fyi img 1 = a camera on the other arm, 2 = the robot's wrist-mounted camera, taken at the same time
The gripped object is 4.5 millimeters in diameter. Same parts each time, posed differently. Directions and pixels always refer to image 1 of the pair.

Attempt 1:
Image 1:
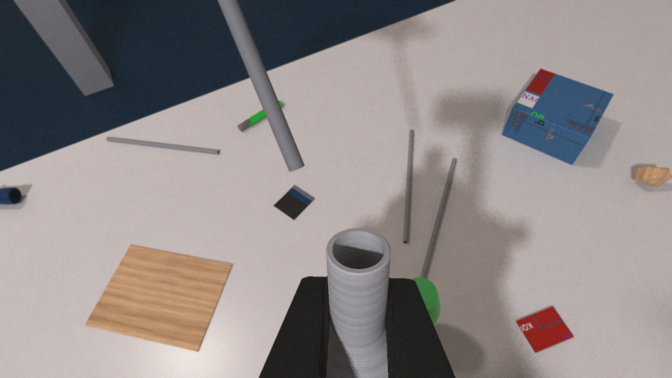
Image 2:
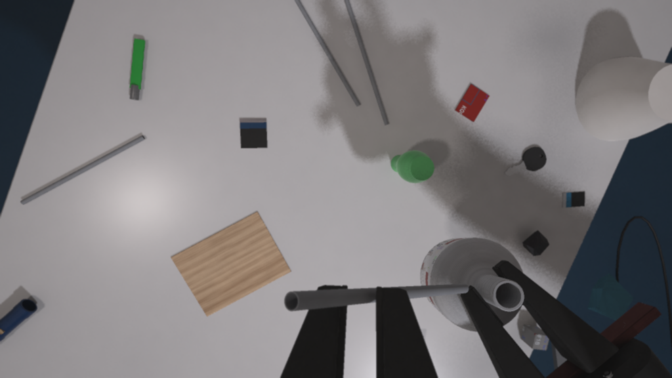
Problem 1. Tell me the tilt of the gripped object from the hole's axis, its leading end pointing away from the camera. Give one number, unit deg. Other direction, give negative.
-25

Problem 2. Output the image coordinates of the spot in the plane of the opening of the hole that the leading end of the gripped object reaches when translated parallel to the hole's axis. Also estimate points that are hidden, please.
(300, 199)

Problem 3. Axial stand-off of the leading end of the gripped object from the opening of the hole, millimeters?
10.8 mm

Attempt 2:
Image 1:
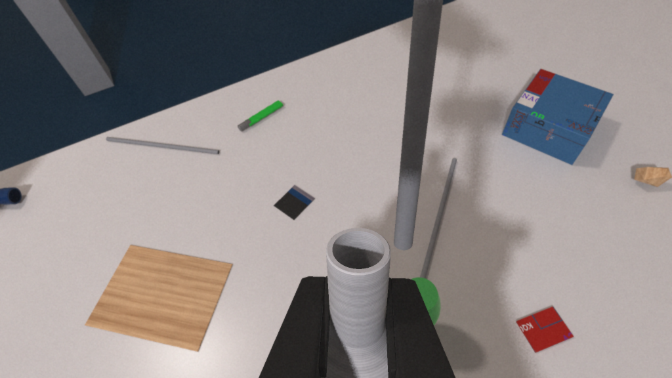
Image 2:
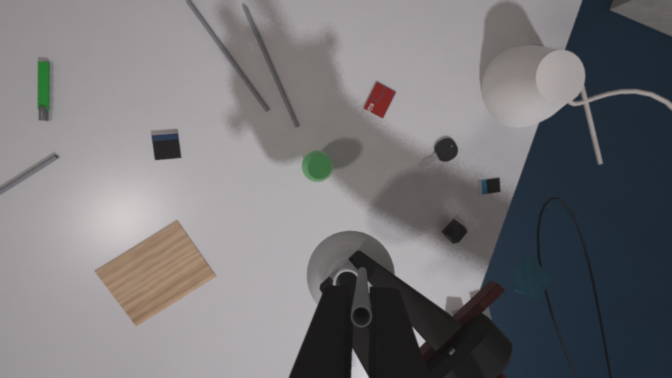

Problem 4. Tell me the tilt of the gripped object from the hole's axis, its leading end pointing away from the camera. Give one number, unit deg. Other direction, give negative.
0

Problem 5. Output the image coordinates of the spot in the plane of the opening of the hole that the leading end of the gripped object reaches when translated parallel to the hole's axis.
(402, 251)

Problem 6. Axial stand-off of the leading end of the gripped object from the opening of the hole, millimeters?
2.8 mm

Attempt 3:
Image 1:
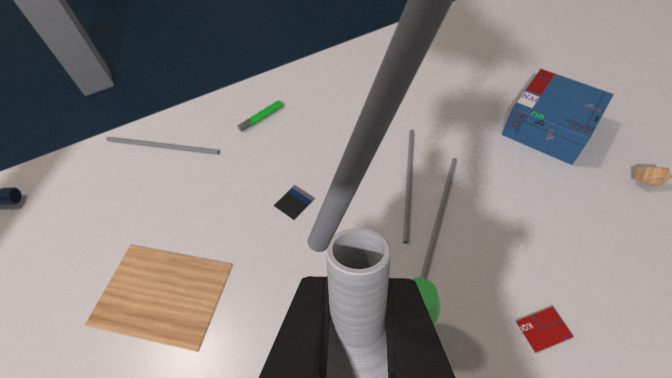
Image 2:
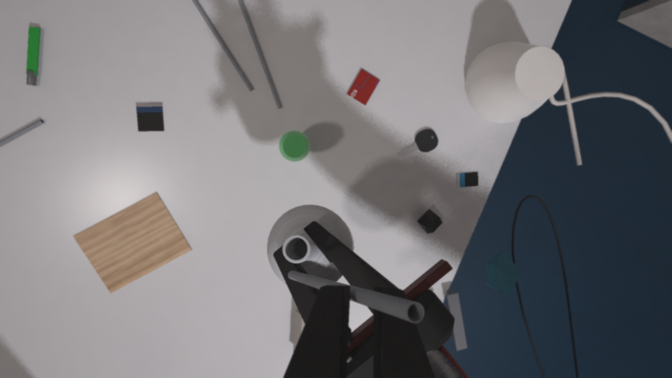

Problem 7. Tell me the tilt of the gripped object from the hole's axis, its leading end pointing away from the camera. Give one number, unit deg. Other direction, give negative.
14

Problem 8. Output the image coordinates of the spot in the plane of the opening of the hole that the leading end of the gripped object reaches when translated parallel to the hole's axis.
(321, 282)

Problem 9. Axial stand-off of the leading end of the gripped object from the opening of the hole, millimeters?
12.7 mm
